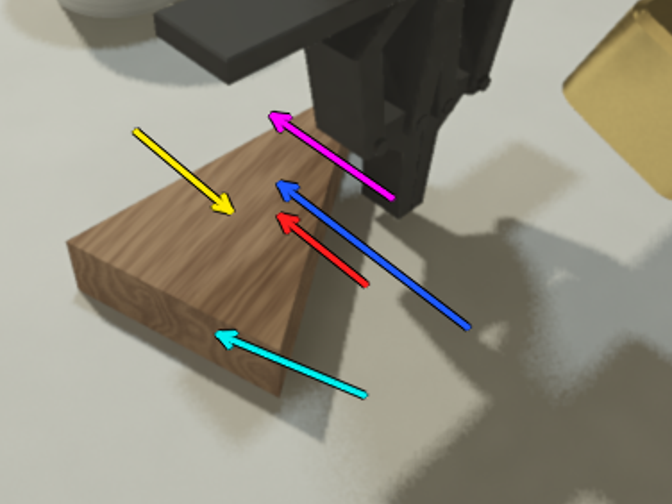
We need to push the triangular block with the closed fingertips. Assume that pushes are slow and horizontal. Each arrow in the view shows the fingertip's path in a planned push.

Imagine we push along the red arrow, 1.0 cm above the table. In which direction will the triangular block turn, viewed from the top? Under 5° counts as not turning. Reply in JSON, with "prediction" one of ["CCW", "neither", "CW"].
{"prediction": "CCW"}
